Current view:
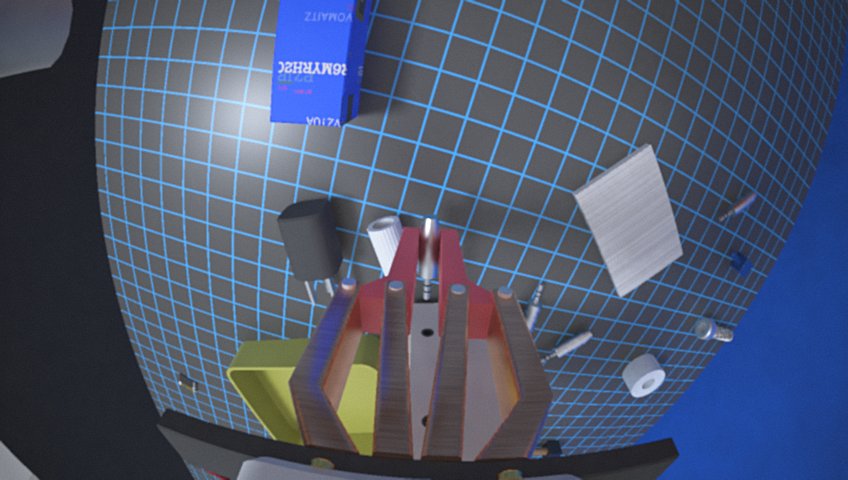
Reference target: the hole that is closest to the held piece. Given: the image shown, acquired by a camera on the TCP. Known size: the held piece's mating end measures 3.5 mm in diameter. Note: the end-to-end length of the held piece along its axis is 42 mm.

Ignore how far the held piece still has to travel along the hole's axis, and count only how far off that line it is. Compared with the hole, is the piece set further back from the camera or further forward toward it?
Further forward
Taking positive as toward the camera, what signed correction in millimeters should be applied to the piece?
-4.0 mm
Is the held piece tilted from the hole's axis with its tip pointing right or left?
Left
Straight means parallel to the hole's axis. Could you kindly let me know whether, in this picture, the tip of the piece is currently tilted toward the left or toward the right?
The tip is tilted toward the left.
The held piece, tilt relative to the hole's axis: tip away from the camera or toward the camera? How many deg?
0°
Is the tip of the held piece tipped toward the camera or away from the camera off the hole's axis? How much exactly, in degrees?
0°
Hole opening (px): (427, 332)
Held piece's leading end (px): (426, 298)
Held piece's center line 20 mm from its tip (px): (428, 262)
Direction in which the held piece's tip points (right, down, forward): [-0.04, 0.89, 0.45]
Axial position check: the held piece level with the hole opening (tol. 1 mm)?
No
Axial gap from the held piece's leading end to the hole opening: 25.9 mm
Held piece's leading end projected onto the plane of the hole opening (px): (426, 337)
